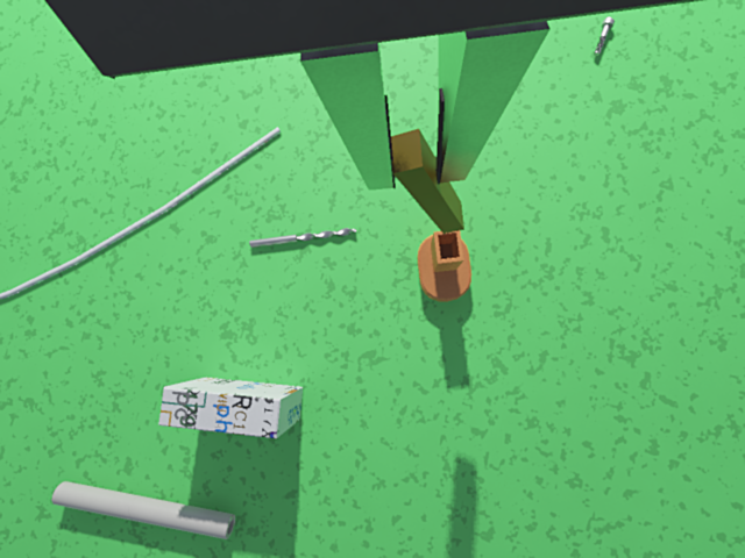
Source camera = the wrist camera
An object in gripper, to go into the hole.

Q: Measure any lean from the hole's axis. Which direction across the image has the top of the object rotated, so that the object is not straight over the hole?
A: Left
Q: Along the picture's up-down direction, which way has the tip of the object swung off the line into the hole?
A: Downward
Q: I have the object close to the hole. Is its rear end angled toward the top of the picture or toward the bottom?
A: Top
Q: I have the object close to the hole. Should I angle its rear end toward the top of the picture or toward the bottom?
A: Bottom
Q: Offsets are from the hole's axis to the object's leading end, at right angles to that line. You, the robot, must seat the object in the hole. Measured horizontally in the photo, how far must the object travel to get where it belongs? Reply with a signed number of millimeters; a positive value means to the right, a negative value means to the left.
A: +1.4 mm
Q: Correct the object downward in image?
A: Yes
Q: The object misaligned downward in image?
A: No
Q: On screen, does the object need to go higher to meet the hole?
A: No
